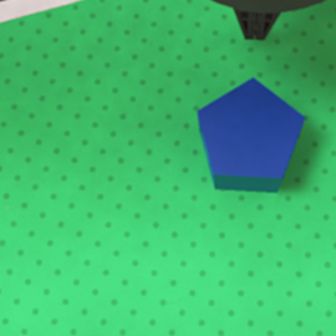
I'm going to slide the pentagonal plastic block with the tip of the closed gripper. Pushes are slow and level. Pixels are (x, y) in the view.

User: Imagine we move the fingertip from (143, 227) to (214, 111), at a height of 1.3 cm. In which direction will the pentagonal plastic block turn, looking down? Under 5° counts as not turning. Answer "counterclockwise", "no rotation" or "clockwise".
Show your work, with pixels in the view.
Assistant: In the view, it goes mostly up.
The center of mass is at (249, 140).
The push's line passes left of the center of mass.
Pushing up, left of the center of mass, turns it clockwise.
Answer: clockwise
